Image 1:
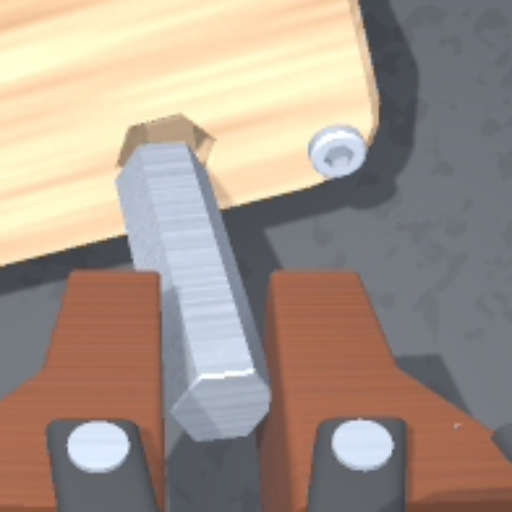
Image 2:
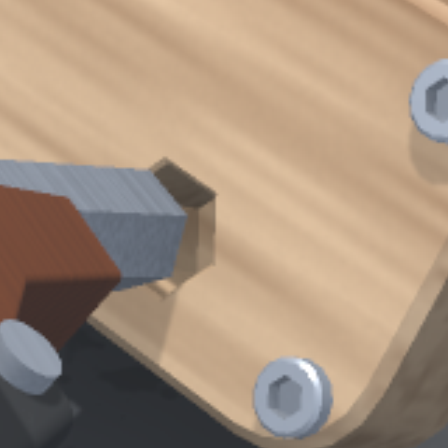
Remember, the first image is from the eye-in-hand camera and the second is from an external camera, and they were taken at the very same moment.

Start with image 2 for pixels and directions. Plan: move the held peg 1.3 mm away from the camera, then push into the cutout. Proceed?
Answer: No. That move goes the wrong way. Tilt the held peg's back end 3° up in the image and 5° away from the camera, pivoting on its tip. Turn it 16° counterclockwise, as seen from its back end. Shift the held peg 1.3 mm towards the camera. Then slide it straight in.
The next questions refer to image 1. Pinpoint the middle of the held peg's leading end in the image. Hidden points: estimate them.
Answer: (160, 174)
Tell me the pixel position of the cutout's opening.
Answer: (166, 155)
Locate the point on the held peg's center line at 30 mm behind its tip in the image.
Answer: (217, 384)
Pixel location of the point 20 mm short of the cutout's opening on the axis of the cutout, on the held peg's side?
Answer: (184, 289)
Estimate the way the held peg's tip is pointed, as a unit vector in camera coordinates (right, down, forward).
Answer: [-0.15, -0.65, 0.75]
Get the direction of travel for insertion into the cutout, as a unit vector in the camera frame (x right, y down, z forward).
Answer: [-0.06, -0.67, 0.74]
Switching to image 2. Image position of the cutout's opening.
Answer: (162, 229)
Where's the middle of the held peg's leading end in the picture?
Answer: (135, 230)
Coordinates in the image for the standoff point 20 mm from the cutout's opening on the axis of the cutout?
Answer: (2, 209)
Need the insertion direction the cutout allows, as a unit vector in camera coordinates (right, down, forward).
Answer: [0.63, 0.09, 0.77]
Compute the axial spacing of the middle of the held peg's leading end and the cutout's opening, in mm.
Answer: 1.7 mm
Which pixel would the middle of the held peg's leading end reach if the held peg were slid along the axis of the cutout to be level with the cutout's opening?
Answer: (148, 232)
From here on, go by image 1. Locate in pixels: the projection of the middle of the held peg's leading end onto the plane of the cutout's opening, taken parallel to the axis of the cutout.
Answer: (159, 164)
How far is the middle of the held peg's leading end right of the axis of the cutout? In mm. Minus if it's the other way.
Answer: -0.9
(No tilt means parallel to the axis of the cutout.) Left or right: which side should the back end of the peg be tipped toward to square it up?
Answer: Left
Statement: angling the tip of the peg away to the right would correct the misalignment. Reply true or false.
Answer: true
